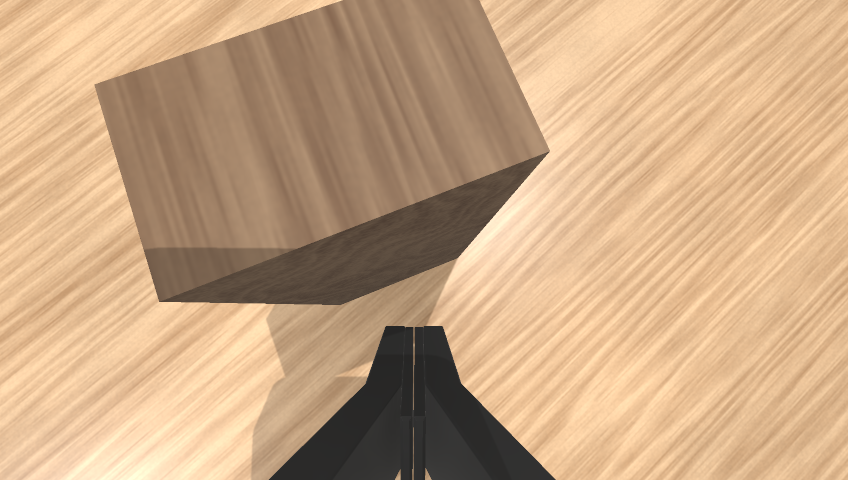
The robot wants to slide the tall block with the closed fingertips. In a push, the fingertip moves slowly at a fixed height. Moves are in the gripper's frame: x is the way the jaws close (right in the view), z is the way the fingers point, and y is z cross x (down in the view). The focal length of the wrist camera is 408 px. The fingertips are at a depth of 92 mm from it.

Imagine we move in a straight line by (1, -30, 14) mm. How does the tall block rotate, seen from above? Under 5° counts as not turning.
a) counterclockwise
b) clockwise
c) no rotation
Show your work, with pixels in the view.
The push goes from (414, 362) to (419, 218).
In the view, it goes mostly up.
The center of mass is at (371, 216). Projected to the push's height, it's at (381, 236).
The push's line passes right of the center of mass.
Pushing up, right of the center of mass, turns it counterclockwise.
Answer: a

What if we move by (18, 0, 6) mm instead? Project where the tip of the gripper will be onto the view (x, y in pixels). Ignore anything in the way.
(488, 346)

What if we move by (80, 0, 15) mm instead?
(717, 329)
